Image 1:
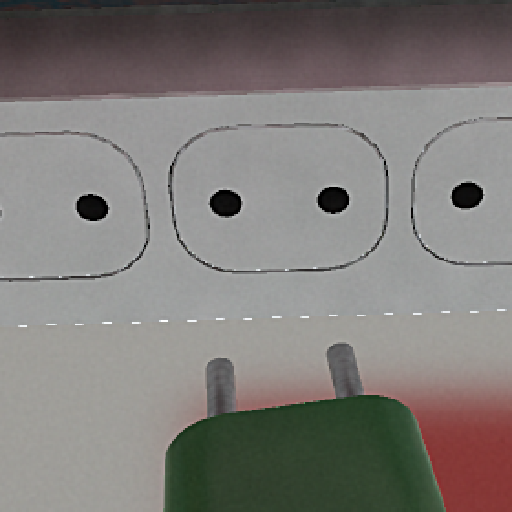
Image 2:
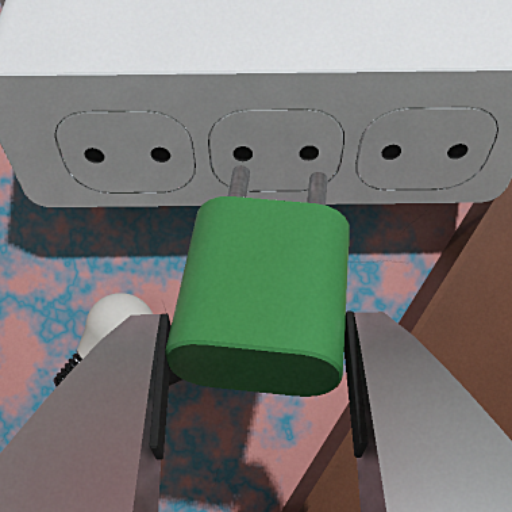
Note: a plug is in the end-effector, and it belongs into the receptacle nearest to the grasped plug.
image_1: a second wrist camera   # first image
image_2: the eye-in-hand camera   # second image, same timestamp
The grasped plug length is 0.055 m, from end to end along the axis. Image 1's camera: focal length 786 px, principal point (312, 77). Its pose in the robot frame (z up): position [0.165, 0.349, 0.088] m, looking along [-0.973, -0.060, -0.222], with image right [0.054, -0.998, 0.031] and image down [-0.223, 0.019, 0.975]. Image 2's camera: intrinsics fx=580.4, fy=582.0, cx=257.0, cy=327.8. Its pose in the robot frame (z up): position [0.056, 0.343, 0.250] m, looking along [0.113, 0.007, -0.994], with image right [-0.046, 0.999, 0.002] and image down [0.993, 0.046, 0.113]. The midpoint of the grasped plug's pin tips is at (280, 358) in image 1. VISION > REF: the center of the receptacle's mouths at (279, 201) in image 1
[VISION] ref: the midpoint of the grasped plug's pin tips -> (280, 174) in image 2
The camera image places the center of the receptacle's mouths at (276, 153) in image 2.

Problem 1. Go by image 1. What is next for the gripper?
Tilt the plug's tail end 7.4° left, pivoting on its tip. Move the plug 0.9 mm left and 14.3 mm toward the camera. Then guide it straight in.
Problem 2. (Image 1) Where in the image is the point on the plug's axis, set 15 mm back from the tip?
(291, 437)
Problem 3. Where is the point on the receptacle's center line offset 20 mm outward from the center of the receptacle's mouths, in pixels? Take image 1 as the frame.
(276, 274)
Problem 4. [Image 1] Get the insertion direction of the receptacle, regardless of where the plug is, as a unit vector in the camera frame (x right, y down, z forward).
[-0.02, -0.41, 0.91]
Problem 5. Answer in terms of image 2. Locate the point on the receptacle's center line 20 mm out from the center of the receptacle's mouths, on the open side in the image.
(277, 206)
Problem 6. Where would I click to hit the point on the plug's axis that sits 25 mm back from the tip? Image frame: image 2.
(269, 253)
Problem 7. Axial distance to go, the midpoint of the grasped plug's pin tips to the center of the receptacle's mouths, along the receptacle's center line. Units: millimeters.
22.6 mm
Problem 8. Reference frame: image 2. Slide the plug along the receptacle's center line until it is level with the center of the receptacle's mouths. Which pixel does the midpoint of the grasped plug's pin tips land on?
(277, 112)
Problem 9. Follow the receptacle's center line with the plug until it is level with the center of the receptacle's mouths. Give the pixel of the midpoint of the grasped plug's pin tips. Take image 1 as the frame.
(282, 267)
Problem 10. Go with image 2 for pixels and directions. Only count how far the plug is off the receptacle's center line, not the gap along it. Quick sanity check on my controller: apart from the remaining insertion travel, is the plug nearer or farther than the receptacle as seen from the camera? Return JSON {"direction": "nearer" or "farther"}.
{"direction": "nearer"}
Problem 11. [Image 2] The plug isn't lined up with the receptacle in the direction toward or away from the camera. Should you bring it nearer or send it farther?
Farther
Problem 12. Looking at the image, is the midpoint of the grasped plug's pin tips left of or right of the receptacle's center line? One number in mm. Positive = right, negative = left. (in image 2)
0.9
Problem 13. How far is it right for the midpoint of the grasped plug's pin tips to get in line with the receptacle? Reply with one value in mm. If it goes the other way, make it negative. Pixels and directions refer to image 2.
-0.9
